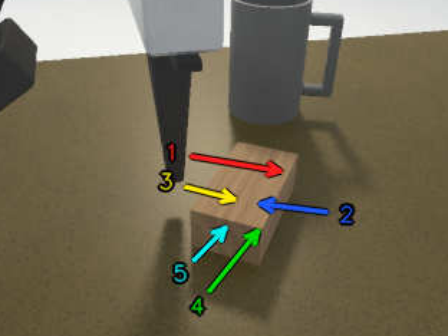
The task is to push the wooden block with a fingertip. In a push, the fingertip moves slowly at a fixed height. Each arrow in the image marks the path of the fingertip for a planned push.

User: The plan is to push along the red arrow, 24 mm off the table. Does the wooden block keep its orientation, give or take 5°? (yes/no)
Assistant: no
